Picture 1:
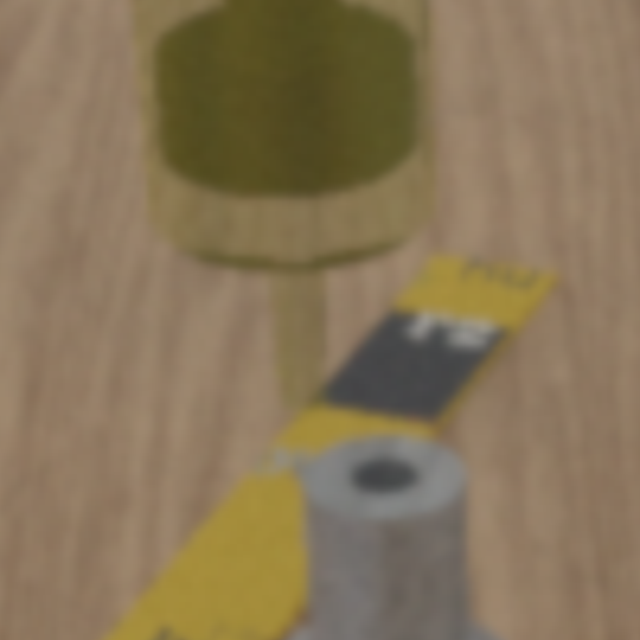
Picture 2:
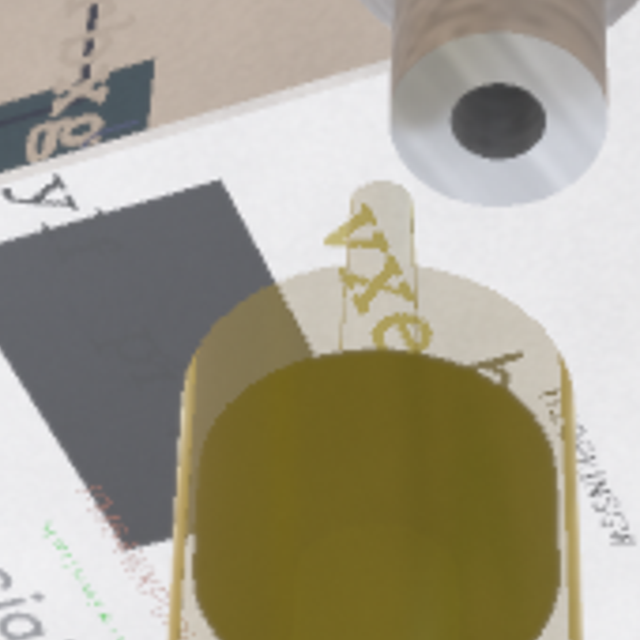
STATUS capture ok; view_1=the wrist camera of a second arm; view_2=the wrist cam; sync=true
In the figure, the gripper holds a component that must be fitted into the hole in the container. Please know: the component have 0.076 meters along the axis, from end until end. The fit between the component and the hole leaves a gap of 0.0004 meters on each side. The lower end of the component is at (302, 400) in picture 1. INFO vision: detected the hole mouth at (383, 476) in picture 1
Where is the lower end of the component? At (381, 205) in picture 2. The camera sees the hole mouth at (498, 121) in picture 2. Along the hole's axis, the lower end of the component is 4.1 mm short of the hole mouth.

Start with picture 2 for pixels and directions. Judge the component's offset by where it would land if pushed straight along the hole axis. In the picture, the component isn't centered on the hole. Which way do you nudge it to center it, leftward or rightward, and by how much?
Rightward, 5.5 mm
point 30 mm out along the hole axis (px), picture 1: (366, 39)
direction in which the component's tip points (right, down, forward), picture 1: [0.01, 0.84, 0.54]
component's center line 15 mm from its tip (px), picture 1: (291, 189)
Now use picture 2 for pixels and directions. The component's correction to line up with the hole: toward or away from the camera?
Toward
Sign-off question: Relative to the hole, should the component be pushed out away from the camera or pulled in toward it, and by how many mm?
In toward the camera, 1.8 mm
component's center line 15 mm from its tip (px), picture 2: (378, 427)
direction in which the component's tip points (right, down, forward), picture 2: [0.00, -0.78, 0.63]
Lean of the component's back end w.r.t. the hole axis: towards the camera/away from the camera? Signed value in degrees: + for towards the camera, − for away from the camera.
-0.7
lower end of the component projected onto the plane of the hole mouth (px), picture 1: (305, 456)
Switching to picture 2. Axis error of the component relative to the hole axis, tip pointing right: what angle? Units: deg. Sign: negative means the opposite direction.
-0.9
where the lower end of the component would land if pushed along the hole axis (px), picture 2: (383, 148)
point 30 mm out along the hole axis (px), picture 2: (496, 575)
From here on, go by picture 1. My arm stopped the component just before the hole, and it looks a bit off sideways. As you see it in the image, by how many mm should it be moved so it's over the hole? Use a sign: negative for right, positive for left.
-5.0 mm
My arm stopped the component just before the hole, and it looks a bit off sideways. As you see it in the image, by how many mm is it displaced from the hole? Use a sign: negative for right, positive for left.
+5.0 mm
